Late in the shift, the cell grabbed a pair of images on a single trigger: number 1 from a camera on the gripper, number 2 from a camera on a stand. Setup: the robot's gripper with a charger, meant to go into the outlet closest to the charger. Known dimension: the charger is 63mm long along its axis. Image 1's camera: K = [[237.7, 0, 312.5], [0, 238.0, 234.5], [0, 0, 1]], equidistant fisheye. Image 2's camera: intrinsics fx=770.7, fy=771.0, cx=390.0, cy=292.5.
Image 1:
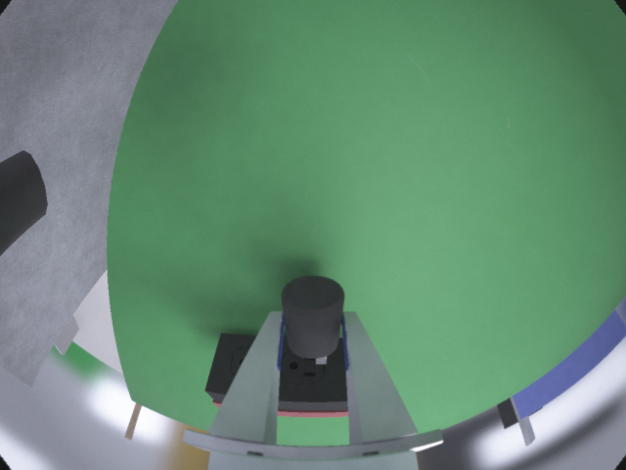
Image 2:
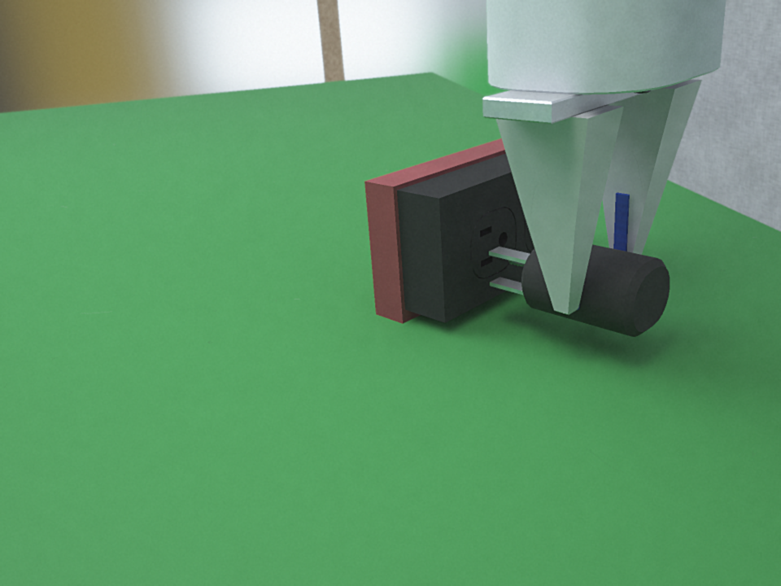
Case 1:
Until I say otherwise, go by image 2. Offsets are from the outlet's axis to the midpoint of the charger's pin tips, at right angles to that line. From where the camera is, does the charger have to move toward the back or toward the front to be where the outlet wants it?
back
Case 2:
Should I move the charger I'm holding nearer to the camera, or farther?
I should move it farther.
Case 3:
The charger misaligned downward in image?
Yes
